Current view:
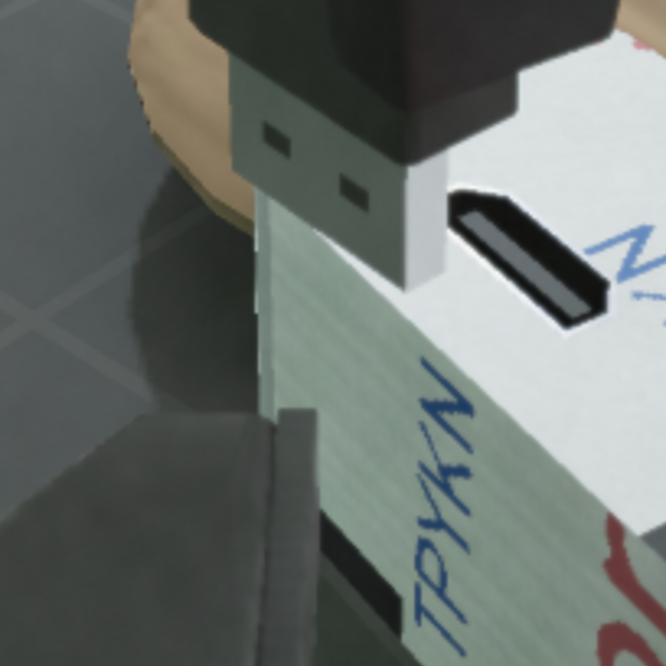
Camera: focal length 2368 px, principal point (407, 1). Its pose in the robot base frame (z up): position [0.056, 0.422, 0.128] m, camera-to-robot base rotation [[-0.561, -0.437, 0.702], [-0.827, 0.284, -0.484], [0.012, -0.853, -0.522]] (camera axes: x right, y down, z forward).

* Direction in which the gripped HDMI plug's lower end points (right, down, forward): [-0.01, 0.85, 0.52]

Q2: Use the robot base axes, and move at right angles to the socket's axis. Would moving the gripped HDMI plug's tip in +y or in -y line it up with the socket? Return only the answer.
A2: -y

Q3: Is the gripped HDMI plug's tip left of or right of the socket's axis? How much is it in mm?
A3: 9.7 mm left
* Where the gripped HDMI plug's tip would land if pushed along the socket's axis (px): (348, 363)
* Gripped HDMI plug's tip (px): (348, 216)

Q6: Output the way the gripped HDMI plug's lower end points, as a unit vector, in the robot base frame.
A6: [0.00, 0.00, -1.00]

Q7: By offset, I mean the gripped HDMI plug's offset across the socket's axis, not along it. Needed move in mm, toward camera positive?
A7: -10.3 mm

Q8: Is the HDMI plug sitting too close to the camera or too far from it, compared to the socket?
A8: Too close
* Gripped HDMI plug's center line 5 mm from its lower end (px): (348, 137)

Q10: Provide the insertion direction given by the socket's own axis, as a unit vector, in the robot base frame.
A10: [0.00, 0.00, -1.00]
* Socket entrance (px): (523, 251)

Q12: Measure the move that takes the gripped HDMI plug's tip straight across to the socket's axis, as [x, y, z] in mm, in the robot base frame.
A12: [2.8, -13.9, 0.0]

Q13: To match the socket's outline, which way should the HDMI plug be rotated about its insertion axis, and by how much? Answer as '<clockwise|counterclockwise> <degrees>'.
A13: clockwise 7

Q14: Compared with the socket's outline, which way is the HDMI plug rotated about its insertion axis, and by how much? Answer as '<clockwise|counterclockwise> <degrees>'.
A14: counterclockwise 7
